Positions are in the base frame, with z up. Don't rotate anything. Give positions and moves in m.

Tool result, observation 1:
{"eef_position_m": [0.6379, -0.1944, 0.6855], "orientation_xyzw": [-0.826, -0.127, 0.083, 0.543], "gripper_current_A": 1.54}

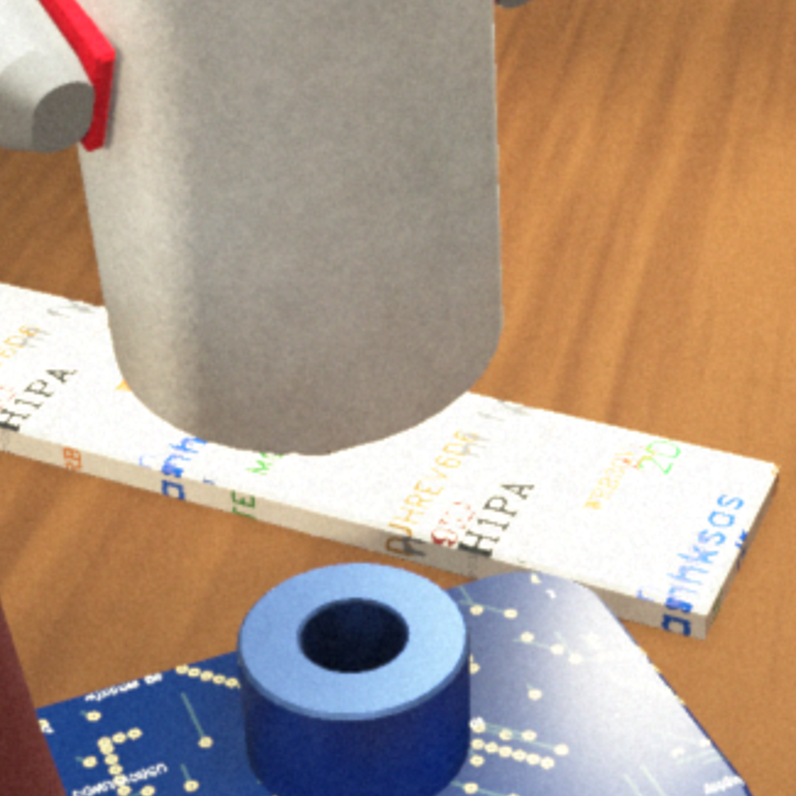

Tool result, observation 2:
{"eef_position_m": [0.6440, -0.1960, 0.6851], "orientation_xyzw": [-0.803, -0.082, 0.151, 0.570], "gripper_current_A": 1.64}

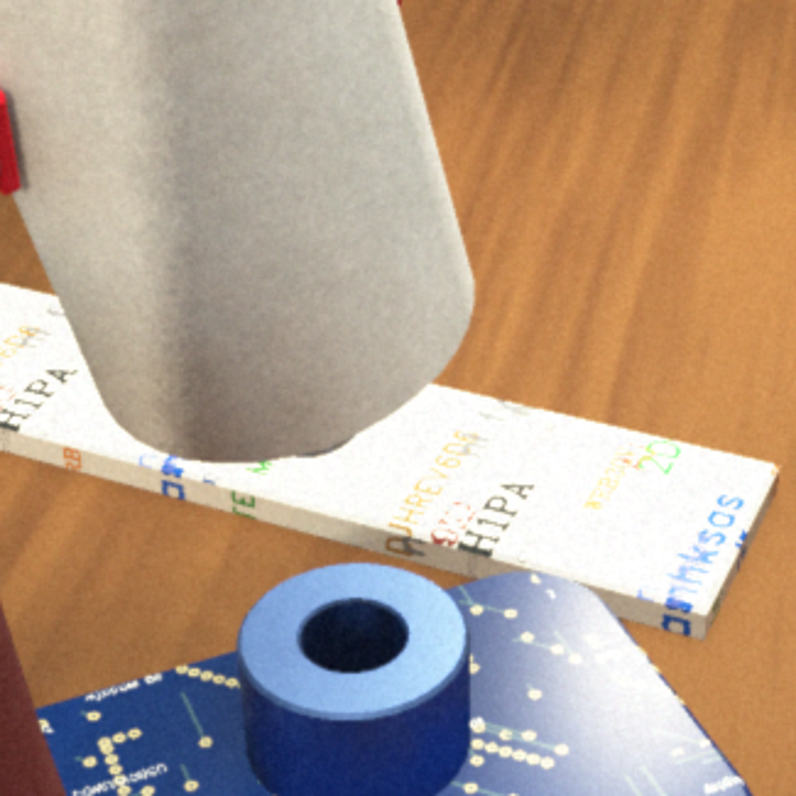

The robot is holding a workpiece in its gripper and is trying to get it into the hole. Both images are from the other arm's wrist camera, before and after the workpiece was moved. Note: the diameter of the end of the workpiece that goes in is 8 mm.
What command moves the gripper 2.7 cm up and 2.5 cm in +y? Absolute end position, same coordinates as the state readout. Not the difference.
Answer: [0.6440, -0.1710, 0.7121]

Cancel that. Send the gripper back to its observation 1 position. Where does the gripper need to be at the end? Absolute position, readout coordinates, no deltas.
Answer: [0.6379, -0.1944, 0.6855]
